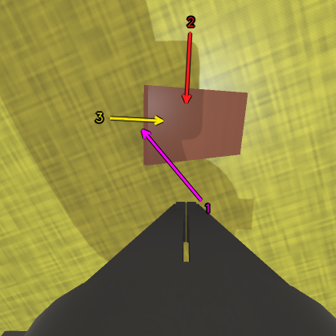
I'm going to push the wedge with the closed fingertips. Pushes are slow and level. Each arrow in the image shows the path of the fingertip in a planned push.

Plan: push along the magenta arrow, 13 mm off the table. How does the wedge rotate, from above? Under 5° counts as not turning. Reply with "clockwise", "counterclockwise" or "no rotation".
clockwise
